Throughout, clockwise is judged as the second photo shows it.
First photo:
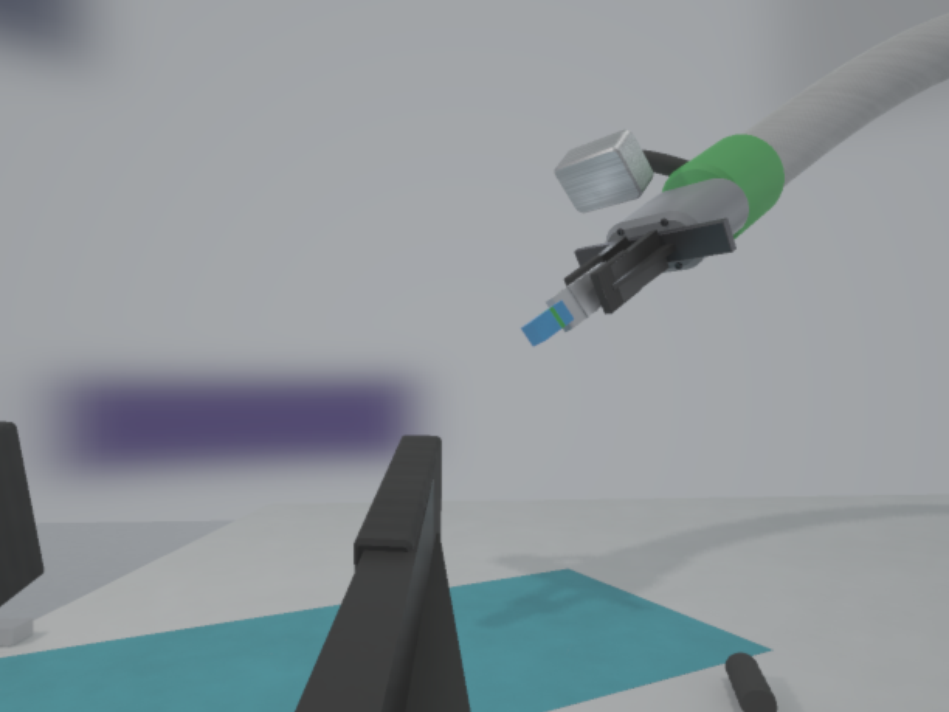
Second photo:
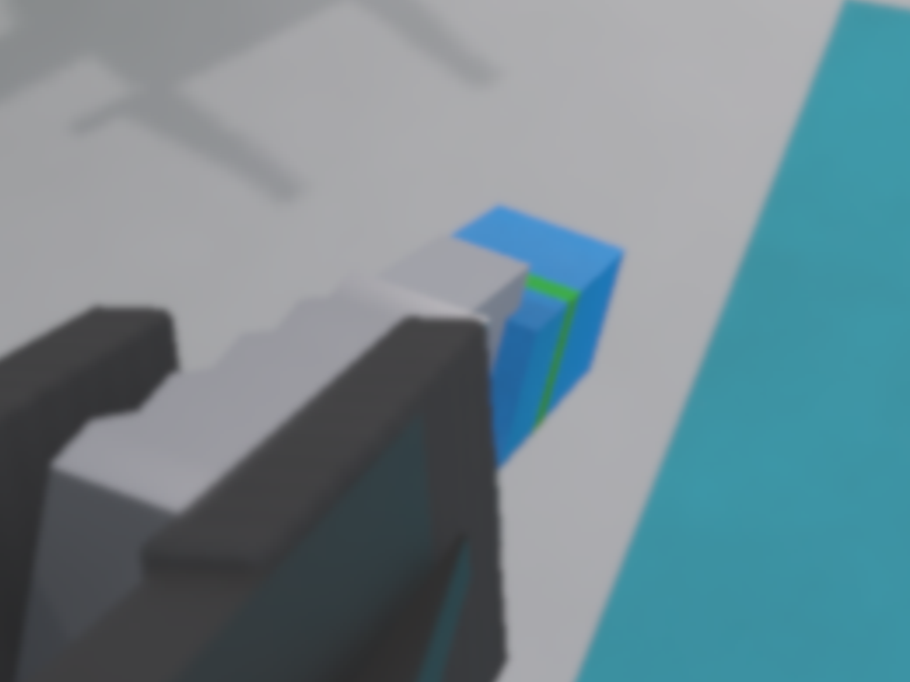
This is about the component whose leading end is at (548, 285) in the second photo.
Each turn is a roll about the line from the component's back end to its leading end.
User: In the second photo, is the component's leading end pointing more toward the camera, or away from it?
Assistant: away
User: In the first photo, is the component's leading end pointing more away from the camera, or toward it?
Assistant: toward
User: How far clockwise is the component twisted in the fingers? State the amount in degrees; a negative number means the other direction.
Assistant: +17
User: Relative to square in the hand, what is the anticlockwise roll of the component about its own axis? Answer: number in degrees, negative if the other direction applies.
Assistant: -17
